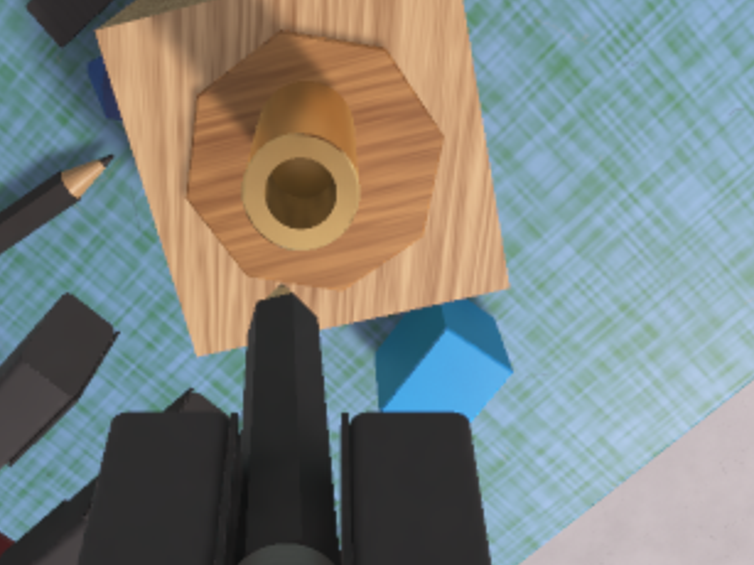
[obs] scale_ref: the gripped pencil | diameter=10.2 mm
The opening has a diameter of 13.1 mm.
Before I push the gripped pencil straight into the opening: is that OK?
No. Swing the gripped pencil's tail end 2° left, pivoting on its leading end. Shift the gripped pencil 2 mm right and 4 mm toward the camera. Then guide it straight in.
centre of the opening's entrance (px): (300, 193)
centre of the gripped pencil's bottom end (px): (282, 287)
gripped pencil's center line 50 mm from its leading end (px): (284, 437)
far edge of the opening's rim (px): (297, 229)
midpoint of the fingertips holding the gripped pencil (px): (292, 490)
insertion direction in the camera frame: [0.01, -0.48, 0.88]
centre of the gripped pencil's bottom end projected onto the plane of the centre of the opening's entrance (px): (290, 213)
